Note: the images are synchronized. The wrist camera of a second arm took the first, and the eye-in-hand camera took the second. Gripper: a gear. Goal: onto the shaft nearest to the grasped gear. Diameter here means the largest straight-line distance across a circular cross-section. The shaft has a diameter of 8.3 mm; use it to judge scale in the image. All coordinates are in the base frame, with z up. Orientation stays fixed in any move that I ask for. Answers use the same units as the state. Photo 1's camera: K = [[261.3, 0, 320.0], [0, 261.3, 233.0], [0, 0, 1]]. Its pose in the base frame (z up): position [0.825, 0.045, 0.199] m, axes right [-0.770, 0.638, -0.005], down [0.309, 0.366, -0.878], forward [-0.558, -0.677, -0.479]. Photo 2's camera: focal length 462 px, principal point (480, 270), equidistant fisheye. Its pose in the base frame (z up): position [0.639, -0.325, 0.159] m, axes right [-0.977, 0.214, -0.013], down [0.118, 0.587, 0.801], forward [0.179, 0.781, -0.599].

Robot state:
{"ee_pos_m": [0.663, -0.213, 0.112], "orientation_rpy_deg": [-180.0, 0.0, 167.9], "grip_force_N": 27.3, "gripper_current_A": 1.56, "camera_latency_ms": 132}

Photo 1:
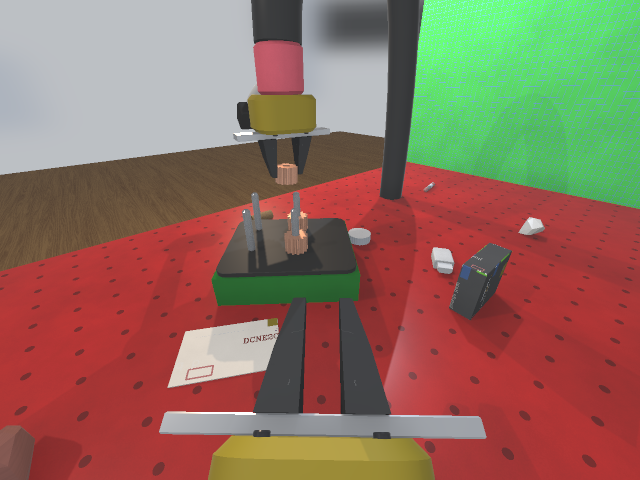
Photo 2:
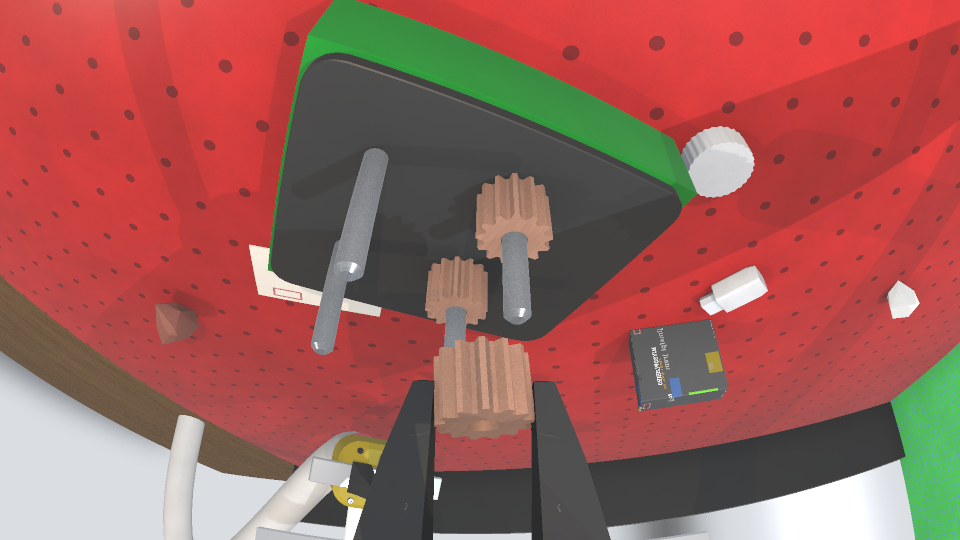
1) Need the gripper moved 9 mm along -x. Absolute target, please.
[0.654, -0.213, 0.112]
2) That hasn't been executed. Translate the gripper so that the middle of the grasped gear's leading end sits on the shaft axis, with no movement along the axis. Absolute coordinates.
[0.653, -0.208, 0.112]
